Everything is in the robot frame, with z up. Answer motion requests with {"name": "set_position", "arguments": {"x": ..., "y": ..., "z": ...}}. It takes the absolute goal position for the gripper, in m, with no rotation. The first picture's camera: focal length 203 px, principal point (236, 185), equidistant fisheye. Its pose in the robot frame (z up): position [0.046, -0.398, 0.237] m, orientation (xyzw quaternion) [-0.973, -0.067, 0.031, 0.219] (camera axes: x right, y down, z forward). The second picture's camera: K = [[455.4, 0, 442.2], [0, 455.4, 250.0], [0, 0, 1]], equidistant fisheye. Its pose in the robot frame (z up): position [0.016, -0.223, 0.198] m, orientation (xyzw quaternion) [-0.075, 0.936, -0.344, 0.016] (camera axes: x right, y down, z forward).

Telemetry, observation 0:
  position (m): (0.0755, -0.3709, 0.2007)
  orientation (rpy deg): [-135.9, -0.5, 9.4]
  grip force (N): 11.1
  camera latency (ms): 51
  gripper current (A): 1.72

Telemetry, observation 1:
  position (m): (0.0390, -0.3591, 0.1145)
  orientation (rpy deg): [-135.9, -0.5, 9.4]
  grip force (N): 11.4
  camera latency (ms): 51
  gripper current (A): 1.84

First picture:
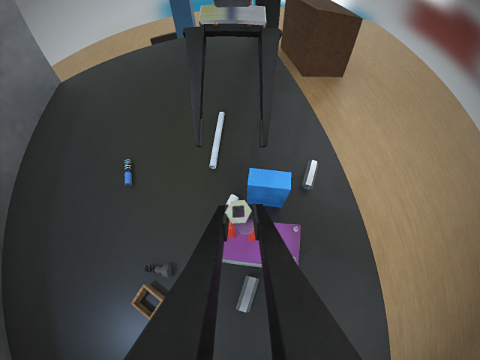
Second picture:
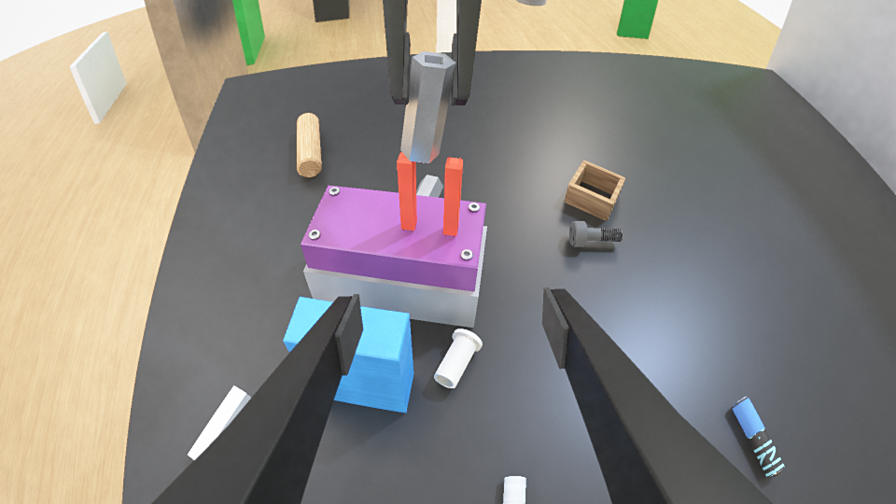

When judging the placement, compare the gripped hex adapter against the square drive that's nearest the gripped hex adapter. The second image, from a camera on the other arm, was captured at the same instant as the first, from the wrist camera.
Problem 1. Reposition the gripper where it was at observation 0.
{"name": "set_position", "arguments": {"x": 0.0755, "y": -0.3709, "z": 0.2007}}
